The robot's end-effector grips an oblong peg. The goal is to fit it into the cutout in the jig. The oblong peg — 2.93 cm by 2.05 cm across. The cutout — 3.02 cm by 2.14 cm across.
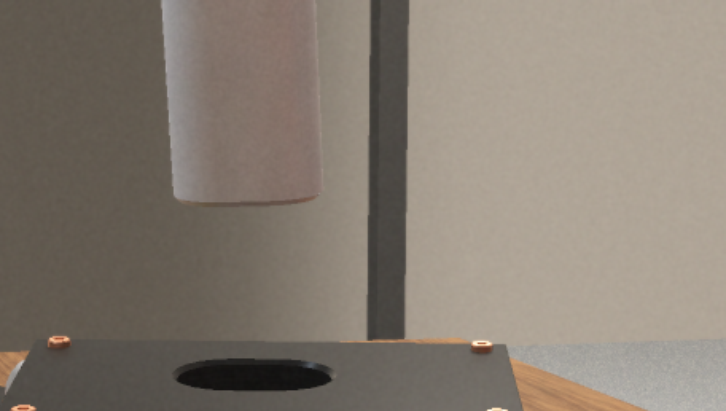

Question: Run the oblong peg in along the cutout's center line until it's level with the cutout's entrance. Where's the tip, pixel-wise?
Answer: [249, 360]
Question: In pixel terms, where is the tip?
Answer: [249, 197]
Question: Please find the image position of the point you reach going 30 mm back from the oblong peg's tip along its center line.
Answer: [241, 45]
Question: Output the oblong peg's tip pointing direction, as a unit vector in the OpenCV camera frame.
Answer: [0.01, 0.96, 0.27]
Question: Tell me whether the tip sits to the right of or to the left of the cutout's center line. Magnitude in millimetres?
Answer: left, 0.9 mm
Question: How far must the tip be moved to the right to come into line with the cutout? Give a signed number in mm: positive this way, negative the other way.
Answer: 0.9
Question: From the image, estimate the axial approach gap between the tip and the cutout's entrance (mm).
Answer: 33.4 mm
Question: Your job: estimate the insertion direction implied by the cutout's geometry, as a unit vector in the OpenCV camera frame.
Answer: [-0.04, 0.96, 0.27]
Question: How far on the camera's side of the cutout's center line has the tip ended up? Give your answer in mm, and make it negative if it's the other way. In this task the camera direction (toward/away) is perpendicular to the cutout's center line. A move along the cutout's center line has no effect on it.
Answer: -10.1
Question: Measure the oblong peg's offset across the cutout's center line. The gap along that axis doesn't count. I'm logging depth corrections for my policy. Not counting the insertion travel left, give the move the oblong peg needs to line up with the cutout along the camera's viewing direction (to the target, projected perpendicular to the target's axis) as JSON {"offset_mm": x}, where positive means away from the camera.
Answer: {"offset_mm": -10.1}
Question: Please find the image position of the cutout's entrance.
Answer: [254, 374]
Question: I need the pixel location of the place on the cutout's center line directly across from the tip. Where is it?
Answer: [254, 207]
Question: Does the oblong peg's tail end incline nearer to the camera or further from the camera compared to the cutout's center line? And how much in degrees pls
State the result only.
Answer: further, 1°
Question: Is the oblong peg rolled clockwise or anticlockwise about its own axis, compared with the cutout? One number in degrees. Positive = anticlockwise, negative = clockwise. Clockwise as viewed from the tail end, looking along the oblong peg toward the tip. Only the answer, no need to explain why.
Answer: -1
